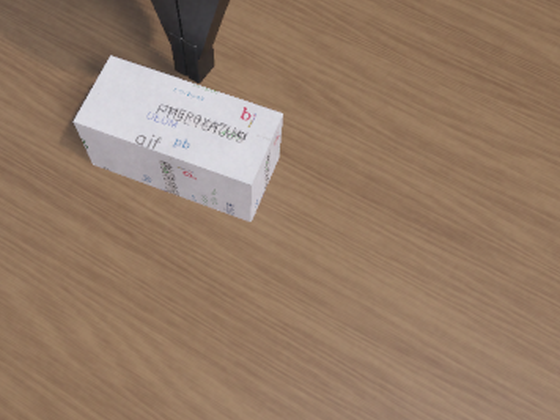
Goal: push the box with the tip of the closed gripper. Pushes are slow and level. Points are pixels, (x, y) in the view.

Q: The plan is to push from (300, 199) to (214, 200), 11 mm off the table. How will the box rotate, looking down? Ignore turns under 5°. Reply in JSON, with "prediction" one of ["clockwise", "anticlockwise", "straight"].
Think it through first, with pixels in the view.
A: In the view, it goes mostly left.
The center of mass is at (182, 140). Projected to the push's height, it's at (184, 152).
The push's line passes below the center of mass.
Pushing left, below the center of mass, turns it clockwise.
Answer: {"prediction": "clockwise"}
